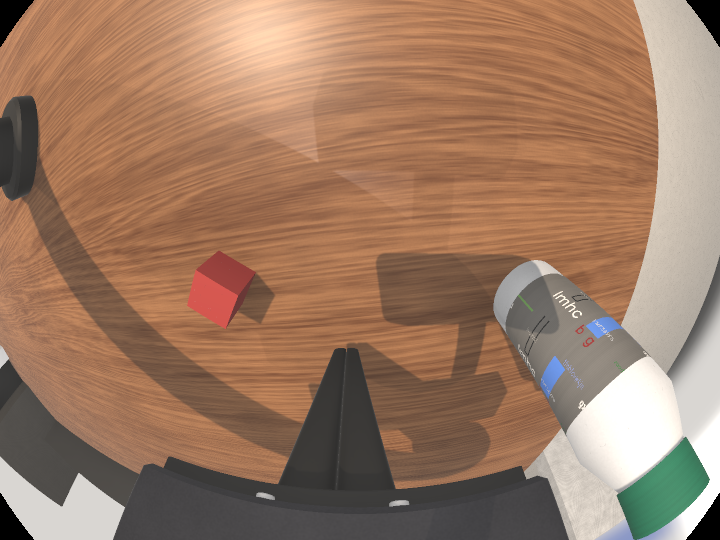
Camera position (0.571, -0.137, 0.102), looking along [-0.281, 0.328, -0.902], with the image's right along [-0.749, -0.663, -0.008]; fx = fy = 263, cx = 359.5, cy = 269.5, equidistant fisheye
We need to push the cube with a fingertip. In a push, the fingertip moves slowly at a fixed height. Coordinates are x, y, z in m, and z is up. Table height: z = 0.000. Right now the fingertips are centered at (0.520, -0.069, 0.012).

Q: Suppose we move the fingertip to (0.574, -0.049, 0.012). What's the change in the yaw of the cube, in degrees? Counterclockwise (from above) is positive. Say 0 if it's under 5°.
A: -29

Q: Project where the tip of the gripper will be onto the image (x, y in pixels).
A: (229, 310)

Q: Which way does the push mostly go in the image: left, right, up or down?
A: left

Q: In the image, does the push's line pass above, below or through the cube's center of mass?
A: Below it

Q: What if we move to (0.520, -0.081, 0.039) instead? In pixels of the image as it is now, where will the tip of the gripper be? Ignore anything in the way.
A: (363, 383)

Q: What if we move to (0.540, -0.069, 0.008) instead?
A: (313, 323)

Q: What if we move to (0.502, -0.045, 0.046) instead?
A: (340, 445)

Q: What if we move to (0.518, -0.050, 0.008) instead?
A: (326, 366)

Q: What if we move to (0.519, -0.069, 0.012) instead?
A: (347, 351)
